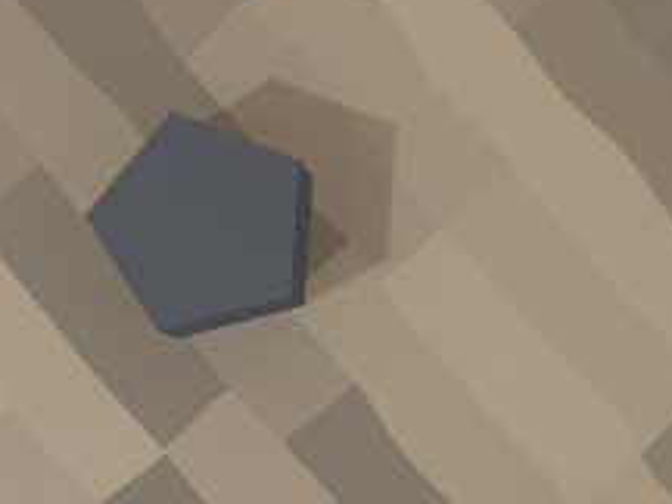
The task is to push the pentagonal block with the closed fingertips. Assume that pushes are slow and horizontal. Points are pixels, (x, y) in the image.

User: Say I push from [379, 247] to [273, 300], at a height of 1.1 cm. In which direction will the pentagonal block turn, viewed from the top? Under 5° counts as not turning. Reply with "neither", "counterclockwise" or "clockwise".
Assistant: clockwise
